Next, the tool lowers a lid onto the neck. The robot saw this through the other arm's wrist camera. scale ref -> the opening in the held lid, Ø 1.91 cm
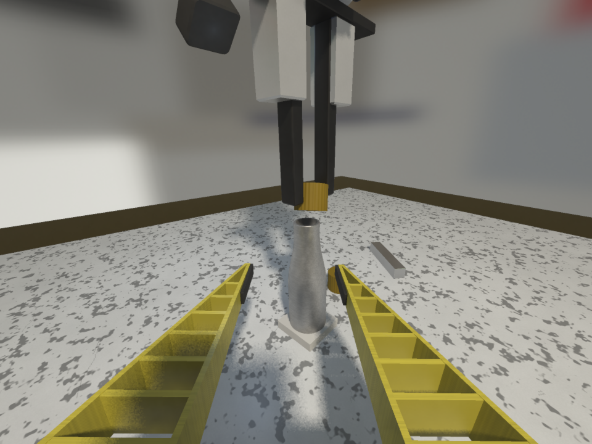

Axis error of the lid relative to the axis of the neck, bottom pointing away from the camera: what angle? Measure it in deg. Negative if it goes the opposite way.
-18

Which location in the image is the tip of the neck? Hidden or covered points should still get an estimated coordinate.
[306, 221]

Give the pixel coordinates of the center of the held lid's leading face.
[310, 210]

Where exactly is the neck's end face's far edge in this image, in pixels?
[306, 217]

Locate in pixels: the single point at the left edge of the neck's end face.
[293, 221]

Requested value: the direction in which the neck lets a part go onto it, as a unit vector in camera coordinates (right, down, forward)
[0.03, 0.94, 0.33]

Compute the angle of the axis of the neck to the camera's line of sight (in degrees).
70

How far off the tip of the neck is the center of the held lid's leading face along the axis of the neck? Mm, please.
6.6 mm

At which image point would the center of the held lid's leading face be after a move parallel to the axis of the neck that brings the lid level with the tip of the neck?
[310, 219]
